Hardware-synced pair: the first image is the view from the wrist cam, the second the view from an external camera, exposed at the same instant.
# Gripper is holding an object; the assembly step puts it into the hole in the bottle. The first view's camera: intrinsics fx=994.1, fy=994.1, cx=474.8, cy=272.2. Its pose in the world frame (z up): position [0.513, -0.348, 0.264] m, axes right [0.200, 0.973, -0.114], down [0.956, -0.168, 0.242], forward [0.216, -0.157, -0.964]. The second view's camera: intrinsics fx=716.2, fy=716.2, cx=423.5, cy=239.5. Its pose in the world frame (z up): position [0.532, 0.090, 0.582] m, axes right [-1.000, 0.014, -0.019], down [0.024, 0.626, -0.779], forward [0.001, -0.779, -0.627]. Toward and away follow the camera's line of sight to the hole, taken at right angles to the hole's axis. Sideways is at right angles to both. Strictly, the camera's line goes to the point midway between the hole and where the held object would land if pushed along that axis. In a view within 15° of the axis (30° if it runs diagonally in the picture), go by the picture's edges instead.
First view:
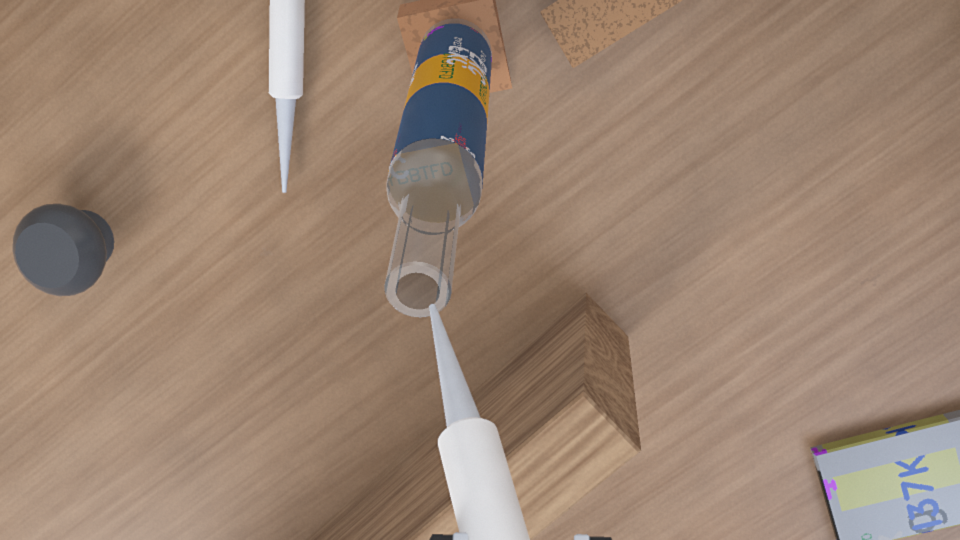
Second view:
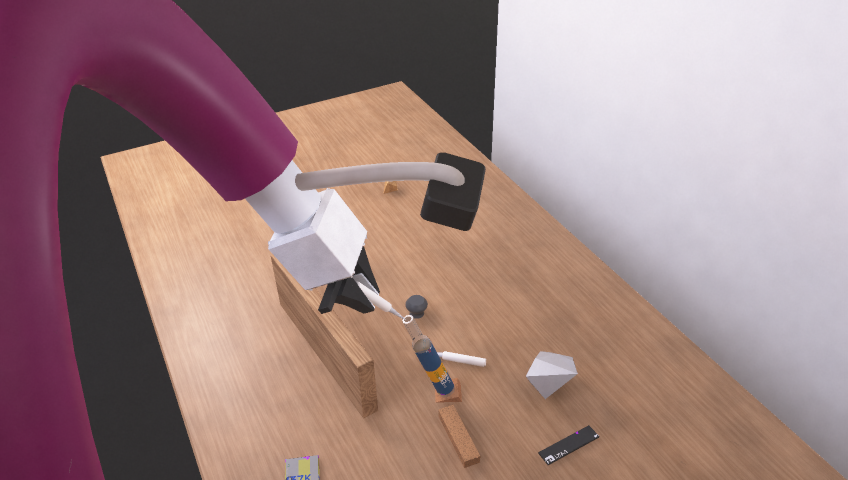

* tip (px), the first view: (432, 306)
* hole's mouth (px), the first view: (417, 291)
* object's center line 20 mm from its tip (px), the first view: (458, 402)
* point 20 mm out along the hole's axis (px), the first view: (405, 366)
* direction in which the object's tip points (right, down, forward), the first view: [-0.22, -0.70, 0.68]
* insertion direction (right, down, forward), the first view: [0.04, -0.54, 0.84]
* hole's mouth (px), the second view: (407, 319)
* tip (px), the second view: (405, 319)
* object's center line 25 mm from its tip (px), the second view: (388, 308)
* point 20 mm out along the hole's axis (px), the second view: (399, 304)
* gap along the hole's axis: 3 mm
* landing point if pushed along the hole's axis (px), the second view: (406, 321)
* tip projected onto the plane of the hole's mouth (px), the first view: (433, 296)
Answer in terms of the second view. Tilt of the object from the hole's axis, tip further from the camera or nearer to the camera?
further
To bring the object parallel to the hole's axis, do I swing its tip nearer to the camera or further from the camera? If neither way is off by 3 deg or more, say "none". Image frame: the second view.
nearer
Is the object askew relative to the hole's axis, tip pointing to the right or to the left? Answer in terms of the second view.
right
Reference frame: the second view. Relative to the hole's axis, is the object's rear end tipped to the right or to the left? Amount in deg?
left, 19 deg
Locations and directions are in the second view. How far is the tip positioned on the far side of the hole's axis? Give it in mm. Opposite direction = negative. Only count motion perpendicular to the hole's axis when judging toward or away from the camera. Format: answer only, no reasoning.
-2
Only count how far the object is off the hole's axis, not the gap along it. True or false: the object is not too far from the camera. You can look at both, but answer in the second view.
True
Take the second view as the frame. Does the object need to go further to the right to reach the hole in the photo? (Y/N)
Y
